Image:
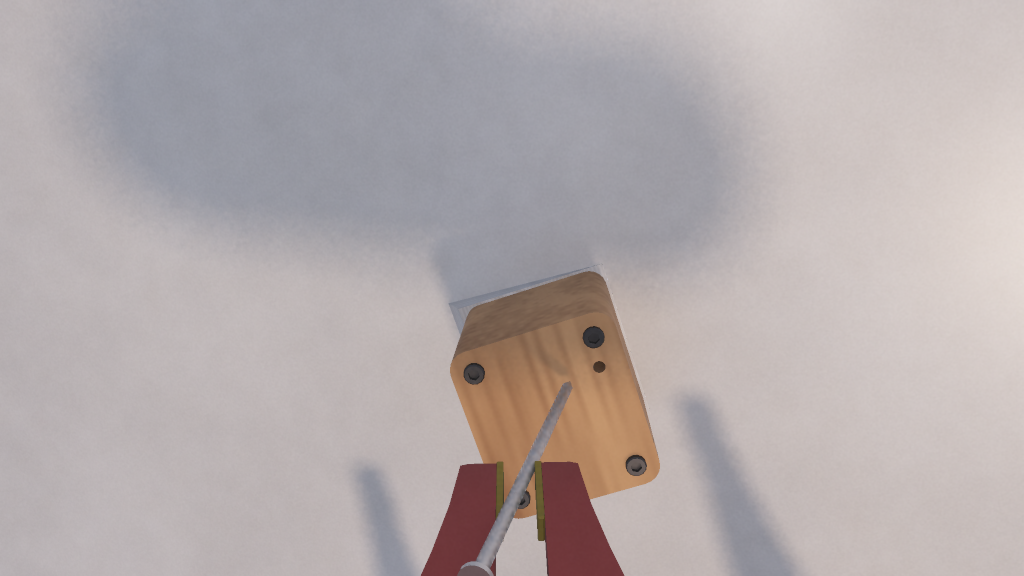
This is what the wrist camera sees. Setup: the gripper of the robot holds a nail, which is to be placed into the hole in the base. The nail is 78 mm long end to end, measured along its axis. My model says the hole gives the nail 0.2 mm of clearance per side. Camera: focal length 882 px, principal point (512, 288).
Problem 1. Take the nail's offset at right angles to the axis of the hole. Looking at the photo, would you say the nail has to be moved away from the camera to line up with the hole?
No

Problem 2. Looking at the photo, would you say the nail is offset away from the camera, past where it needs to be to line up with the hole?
Yes

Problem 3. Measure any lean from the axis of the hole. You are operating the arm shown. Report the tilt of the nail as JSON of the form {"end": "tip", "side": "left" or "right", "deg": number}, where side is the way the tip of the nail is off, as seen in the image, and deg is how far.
{"end": "tip", "side": "right", "deg": 11}

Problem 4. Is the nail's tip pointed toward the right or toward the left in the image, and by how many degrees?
Toward the right, 11°

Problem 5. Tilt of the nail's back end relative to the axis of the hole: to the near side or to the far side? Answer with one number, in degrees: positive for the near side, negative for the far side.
0

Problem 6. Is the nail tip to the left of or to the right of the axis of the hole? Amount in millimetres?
7 mm left

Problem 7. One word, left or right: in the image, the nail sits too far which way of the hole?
left
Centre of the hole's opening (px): (599, 367)
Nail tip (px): (569, 381)
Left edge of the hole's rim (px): (593, 367)
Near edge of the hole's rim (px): (598, 361)
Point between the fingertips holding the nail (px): (519, 471)
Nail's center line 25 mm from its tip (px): (548, 427)
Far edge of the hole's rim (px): (599, 372)
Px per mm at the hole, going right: 4.4
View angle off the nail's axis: 24°
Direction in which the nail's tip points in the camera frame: [0.24, -0.27, 0.93]
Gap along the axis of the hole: 2 mm
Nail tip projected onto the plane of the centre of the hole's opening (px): (569, 378)
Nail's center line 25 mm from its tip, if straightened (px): (571, 426)
